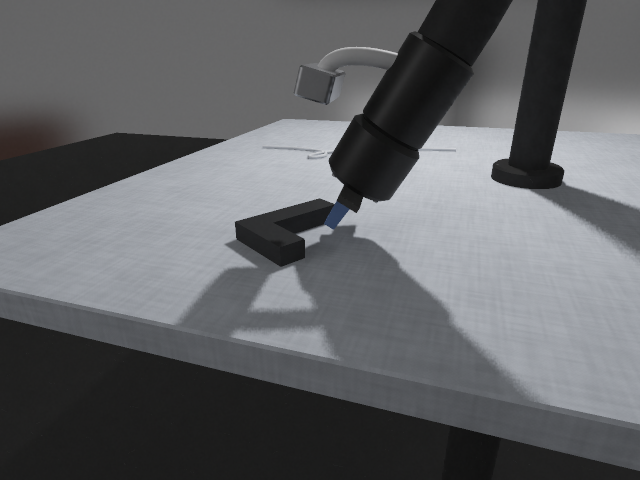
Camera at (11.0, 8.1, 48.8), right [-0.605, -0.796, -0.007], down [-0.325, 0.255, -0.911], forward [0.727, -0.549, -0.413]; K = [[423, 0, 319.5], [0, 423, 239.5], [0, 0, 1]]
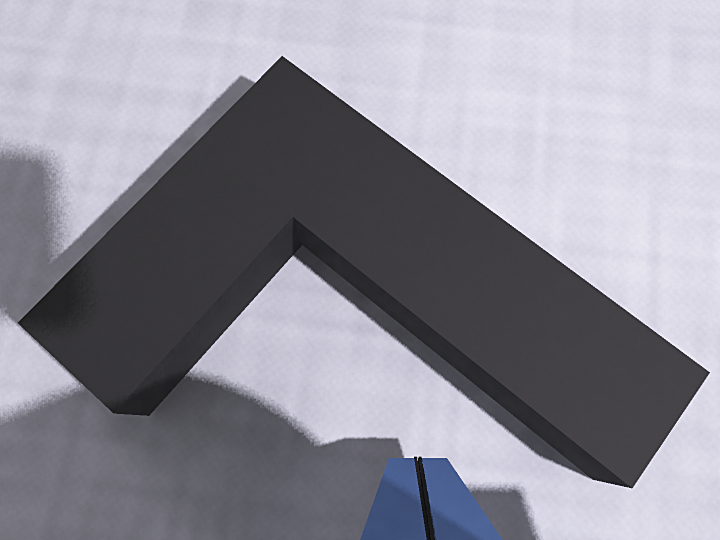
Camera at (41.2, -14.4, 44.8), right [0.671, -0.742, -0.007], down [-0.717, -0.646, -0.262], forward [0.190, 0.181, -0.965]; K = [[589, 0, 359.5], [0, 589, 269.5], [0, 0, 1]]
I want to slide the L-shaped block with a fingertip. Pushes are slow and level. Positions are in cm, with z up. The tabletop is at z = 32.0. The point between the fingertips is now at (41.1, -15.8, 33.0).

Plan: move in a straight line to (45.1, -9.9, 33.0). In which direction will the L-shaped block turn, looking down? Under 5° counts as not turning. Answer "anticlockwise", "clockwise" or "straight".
anticlockwise
